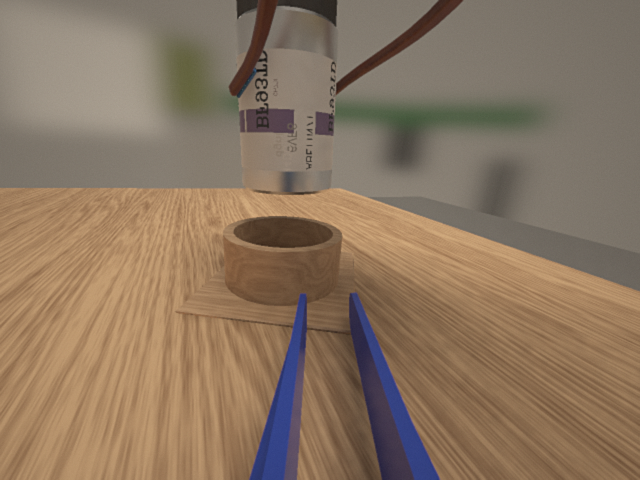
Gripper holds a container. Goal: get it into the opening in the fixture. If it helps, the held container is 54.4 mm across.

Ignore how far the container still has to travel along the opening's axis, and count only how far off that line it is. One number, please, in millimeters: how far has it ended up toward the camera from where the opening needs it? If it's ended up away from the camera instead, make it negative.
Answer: -8 mm

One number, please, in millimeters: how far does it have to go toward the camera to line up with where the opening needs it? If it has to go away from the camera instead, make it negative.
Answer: +8 mm

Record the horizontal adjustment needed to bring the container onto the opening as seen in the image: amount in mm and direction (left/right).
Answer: 1 mm left

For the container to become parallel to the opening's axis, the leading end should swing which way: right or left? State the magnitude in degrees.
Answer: 2 degrees left

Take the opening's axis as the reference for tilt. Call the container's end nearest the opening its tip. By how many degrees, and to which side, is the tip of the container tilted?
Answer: 2° to the right

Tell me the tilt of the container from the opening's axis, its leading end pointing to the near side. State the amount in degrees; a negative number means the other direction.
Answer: 0
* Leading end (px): (287, 187)
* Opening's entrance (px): (284, 230)
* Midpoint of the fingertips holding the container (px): (278, 102)
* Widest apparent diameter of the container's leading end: 81 px
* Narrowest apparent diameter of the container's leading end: 12 px
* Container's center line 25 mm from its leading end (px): (287, 146)
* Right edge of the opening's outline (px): (332, 232)
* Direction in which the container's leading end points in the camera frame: [-0.03, 0.95, 0.31]
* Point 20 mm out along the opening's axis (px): (285, 199)

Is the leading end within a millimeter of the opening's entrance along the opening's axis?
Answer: No
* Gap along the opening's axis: 25 mm
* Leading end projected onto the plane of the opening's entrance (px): (286, 226)
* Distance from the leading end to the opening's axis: 9 mm
